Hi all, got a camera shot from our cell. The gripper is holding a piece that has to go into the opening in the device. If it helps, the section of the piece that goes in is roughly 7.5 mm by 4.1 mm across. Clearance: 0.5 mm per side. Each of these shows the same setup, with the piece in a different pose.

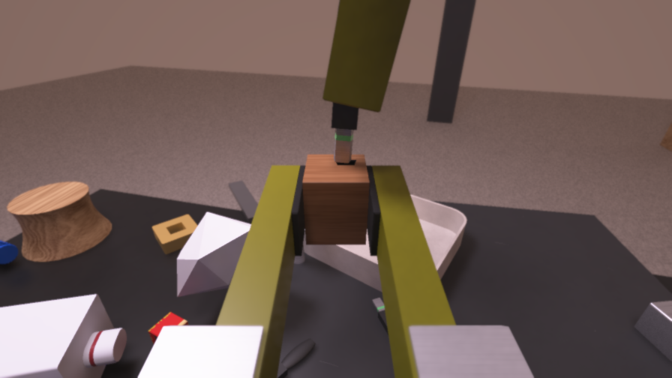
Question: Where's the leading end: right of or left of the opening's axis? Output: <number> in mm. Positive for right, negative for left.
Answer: -1.6
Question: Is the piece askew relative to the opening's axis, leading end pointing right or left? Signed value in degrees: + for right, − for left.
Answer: -3
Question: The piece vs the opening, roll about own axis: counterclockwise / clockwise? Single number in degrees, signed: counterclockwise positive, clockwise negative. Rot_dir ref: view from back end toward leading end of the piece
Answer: -5
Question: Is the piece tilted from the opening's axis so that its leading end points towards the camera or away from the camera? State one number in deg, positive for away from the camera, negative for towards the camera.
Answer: -7
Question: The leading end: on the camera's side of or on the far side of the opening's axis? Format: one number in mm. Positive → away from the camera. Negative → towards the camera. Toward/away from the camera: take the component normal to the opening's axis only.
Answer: -0.1
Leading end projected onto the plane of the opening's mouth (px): [341, 162]

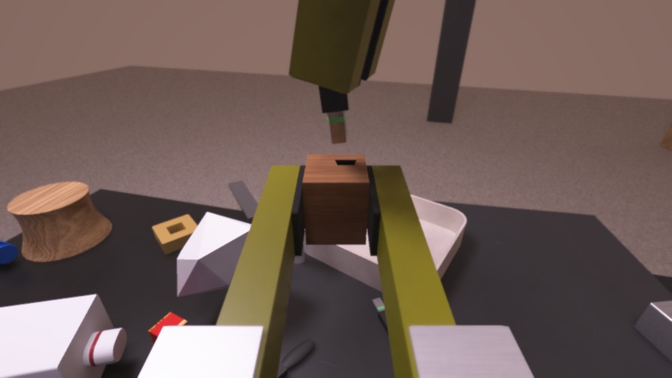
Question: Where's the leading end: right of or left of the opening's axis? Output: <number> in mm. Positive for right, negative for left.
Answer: -2.9
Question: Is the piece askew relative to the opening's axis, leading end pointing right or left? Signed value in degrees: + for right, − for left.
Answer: 6
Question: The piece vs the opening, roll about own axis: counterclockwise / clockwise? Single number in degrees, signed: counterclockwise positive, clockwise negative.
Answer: 2
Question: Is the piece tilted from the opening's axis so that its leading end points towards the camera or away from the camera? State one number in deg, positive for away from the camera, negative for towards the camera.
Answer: 7
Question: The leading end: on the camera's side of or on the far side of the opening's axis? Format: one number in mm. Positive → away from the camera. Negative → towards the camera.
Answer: 2.4
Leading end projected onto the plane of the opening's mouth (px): [338, 160]
